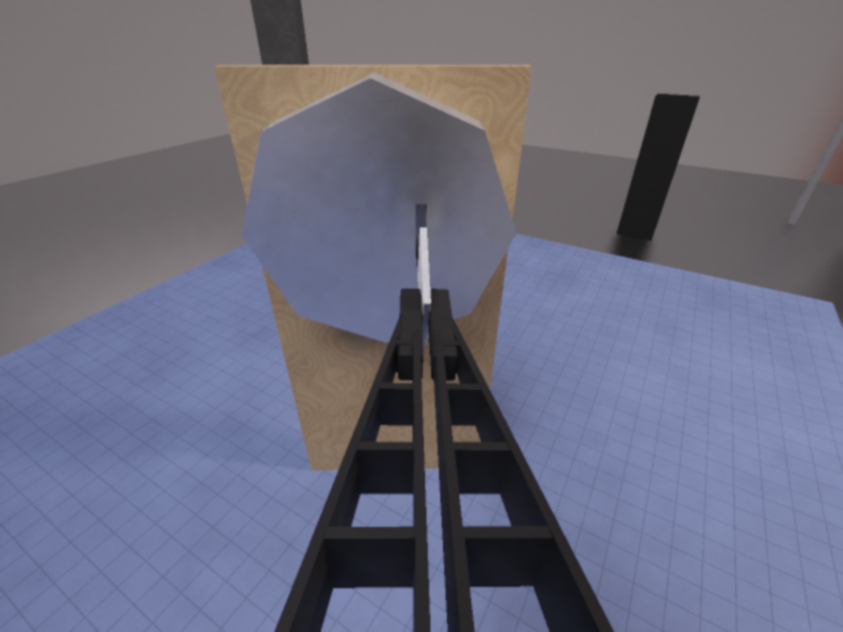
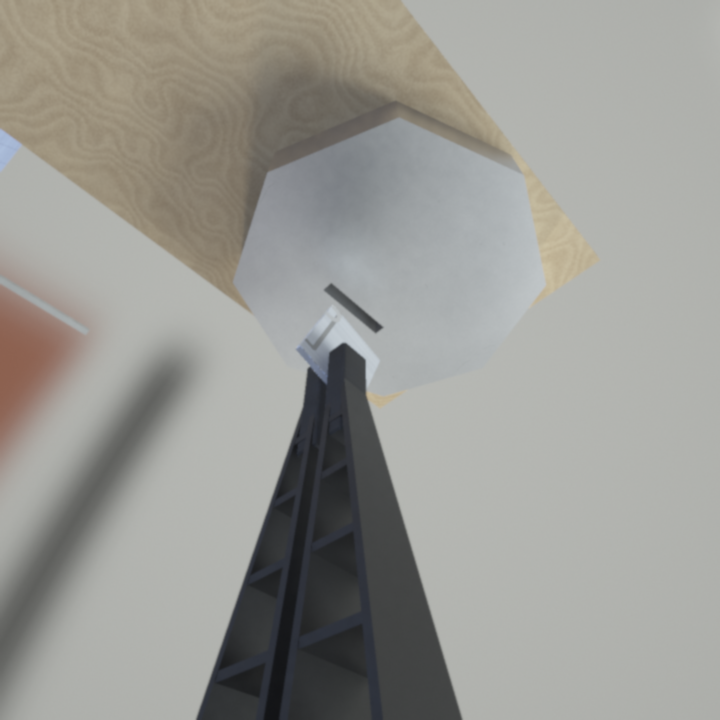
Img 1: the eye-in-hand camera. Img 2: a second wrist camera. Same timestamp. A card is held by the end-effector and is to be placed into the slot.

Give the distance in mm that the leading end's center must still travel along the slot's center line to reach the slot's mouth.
14 mm
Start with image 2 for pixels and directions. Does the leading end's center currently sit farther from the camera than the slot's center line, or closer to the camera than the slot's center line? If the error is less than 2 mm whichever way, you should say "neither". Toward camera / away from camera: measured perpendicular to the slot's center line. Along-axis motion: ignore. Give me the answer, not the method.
neither
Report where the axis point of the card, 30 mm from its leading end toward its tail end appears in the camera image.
(328, 376)
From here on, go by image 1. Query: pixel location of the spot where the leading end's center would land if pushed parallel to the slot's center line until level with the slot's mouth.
(421, 236)
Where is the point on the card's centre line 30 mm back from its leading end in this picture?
(424, 321)
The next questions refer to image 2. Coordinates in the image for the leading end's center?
(354, 334)
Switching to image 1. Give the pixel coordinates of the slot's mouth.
(421, 236)
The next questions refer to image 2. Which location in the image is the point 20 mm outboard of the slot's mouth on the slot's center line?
(353, 345)
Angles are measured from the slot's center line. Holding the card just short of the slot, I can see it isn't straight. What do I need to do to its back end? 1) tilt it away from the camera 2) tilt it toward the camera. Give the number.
1
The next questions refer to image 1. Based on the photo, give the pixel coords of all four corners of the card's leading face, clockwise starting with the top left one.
(420, 227), (426, 227), (423, 274), (417, 274)
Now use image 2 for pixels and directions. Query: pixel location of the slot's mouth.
(354, 309)
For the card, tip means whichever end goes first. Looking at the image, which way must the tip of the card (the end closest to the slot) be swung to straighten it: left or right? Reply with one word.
left
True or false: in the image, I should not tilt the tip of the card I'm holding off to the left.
False
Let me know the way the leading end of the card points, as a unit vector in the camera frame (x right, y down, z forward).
[0.24, -0.43, 0.87]
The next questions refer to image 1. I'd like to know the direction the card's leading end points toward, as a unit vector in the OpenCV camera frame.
[-0.03, -0.81, 0.59]
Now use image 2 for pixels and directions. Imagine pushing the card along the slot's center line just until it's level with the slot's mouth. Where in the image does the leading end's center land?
(355, 309)
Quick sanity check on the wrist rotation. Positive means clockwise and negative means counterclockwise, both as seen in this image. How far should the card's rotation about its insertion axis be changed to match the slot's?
-2°
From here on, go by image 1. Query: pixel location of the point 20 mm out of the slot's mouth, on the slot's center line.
(422, 261)
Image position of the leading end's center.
(421, 252)
